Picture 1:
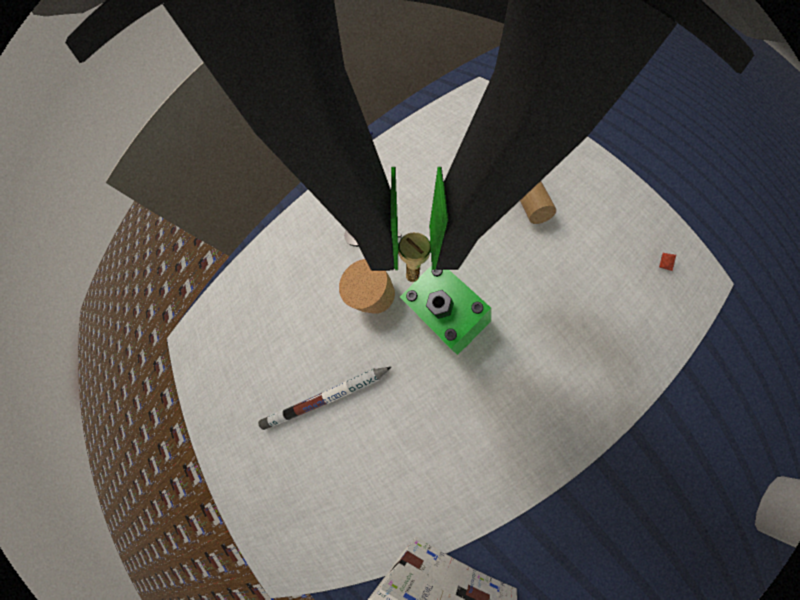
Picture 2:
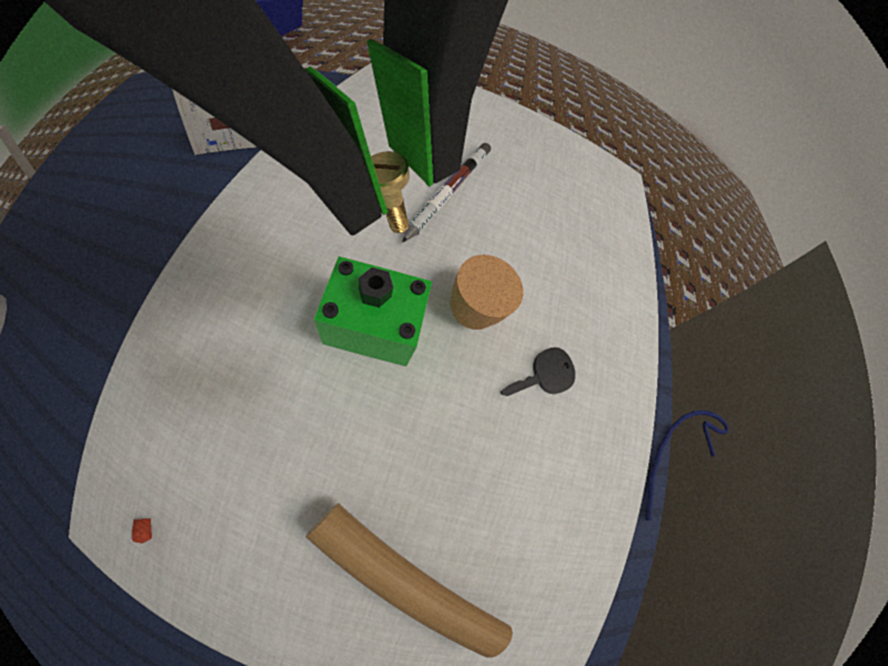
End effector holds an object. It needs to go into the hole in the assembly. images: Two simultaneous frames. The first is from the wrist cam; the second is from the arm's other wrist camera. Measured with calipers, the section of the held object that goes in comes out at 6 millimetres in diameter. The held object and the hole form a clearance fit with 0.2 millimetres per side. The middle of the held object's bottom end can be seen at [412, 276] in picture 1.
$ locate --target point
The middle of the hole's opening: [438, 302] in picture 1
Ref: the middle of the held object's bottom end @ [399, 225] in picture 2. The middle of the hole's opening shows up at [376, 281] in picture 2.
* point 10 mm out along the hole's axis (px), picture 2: [377, 268]
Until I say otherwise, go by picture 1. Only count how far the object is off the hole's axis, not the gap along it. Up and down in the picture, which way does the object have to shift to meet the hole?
Down
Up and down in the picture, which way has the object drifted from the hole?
Up
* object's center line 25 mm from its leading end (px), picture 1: [414, 250]
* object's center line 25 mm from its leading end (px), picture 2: [386, 175]
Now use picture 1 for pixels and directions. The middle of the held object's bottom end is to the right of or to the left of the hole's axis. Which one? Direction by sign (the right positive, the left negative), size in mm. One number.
-4.8
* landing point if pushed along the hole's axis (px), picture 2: [388, 279]
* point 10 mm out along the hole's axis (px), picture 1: [434, 296]
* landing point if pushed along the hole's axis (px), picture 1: [429, 299]
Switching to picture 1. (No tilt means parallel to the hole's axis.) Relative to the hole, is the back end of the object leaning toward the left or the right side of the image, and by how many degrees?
Toward the right side, 17 degrees
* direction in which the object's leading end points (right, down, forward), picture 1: [0.02, 0.28, 0.96]
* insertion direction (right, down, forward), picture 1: [0.31, 0.28, 0.91]
